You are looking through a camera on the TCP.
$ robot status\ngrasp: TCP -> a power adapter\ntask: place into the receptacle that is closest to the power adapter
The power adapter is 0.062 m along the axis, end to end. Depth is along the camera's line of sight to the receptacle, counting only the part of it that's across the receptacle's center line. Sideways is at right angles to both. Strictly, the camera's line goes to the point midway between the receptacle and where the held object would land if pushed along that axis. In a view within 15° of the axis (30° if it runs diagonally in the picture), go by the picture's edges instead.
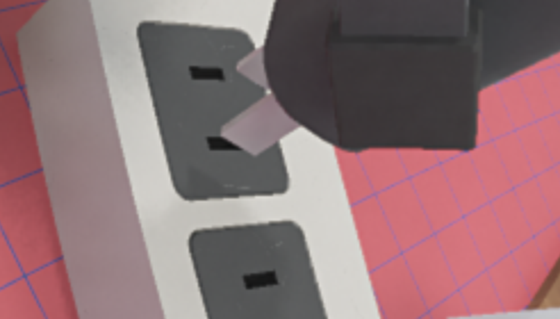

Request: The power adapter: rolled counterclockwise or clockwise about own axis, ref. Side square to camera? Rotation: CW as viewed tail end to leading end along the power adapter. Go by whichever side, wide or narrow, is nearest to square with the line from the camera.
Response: Counterclockwise
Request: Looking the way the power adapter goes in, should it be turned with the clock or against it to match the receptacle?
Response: Against it
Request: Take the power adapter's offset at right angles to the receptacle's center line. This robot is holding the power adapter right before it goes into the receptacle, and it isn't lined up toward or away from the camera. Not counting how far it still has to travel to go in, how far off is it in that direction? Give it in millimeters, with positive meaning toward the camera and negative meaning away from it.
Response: +10.4 mm
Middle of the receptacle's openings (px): (215, 108)
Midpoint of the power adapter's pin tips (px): (244, 109)
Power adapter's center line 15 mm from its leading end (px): (316, 60)
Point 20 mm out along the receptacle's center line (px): (300, 54)
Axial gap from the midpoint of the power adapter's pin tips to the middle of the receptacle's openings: 14.3 mm
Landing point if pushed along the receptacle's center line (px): (185, 147)
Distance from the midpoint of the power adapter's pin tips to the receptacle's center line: 10.7 mm
